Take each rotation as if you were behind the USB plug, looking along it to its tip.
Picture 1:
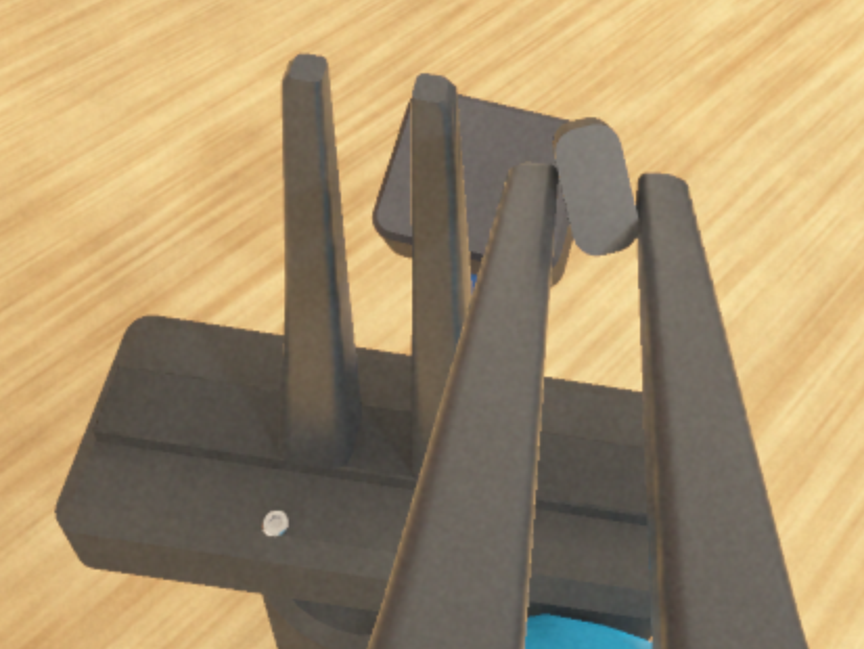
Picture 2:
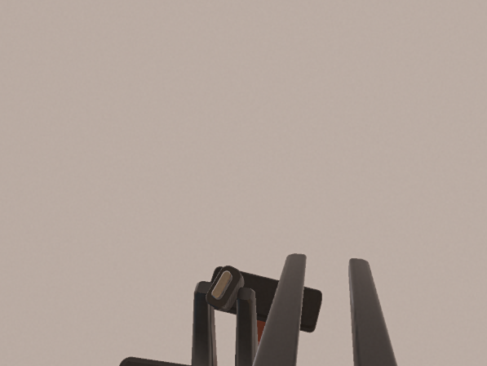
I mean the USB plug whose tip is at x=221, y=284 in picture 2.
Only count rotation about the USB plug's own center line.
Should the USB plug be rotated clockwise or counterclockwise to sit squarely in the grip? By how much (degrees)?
18 deg clockwise
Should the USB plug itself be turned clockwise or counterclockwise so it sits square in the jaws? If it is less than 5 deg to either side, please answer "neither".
Clockwise
